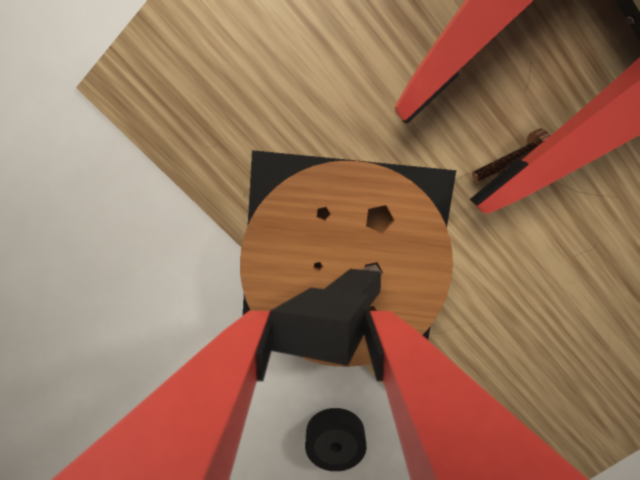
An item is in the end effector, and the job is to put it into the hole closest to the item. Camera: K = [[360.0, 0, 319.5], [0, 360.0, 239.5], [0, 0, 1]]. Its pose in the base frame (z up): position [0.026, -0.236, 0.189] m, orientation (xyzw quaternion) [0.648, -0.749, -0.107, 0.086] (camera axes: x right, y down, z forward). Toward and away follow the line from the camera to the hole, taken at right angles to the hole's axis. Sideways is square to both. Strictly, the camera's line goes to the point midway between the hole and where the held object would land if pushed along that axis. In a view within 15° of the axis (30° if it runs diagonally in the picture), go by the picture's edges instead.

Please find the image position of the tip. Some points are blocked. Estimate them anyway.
(372, 272)

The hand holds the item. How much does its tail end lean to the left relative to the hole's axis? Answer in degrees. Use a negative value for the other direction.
+18.3

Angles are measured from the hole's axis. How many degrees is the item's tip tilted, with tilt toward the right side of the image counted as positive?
18.3°

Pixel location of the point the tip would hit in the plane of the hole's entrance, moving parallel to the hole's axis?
(372, 271)

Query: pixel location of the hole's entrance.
(372, 271)

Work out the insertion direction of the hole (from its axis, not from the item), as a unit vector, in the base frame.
[-0.08, 0.02, -1.00]

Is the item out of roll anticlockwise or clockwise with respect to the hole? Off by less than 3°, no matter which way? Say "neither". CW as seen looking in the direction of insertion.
Anticlockwise

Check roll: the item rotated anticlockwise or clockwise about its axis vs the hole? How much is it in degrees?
5.9° anticlockwise

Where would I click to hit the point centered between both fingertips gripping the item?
(319, 320)

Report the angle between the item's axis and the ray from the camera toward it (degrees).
19.4

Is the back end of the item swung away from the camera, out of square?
No

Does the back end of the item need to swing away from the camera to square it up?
Yes

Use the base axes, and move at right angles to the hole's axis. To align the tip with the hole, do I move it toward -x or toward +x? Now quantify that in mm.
0.2 mm -x
